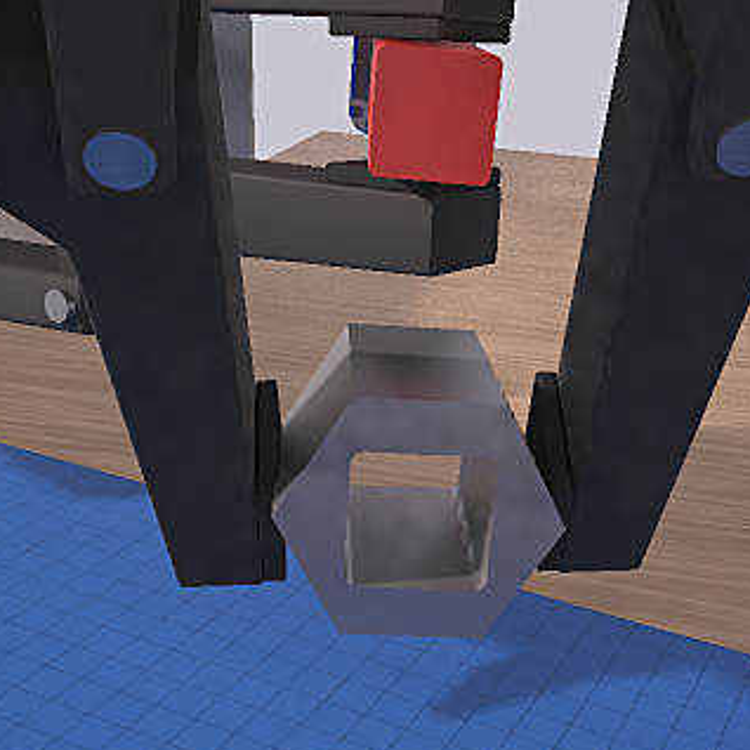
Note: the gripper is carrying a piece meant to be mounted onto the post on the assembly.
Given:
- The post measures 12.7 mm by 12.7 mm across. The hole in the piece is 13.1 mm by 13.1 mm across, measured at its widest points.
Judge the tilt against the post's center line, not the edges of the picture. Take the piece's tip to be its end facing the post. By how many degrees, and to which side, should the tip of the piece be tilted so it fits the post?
2° to the right
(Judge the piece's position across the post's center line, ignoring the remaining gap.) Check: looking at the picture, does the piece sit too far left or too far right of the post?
Too far left
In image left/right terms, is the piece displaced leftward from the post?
Yes
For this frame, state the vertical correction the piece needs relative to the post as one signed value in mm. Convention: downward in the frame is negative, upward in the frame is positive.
+32 mm
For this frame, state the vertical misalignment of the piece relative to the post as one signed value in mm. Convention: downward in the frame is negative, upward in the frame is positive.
-32 mm
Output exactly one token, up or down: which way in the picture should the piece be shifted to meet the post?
up
